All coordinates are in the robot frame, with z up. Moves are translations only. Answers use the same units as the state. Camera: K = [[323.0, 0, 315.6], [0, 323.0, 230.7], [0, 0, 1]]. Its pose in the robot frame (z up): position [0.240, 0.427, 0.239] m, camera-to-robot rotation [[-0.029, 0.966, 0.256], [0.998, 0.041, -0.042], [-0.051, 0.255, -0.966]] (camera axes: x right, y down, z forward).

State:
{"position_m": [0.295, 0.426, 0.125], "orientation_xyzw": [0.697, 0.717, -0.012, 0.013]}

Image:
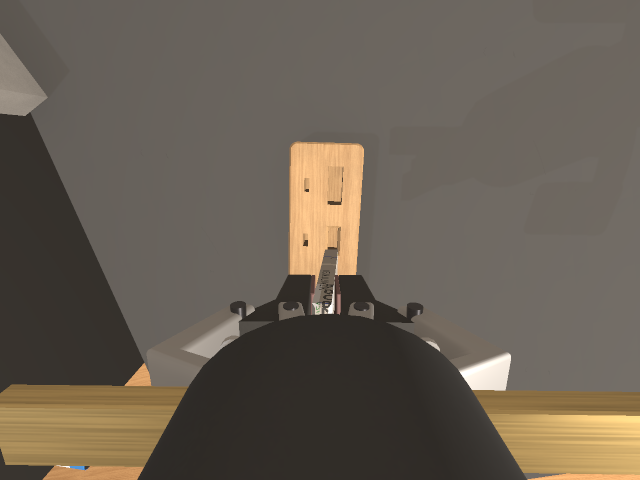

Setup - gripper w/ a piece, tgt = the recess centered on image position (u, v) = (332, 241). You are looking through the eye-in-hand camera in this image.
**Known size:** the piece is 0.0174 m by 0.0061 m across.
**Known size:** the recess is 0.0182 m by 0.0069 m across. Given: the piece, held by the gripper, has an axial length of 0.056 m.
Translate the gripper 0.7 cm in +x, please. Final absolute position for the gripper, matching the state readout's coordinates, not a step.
[0.302, 0.426, 0.125]

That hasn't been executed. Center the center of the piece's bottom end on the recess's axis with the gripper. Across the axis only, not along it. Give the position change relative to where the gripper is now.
[0.008, 0.001, 0.000]
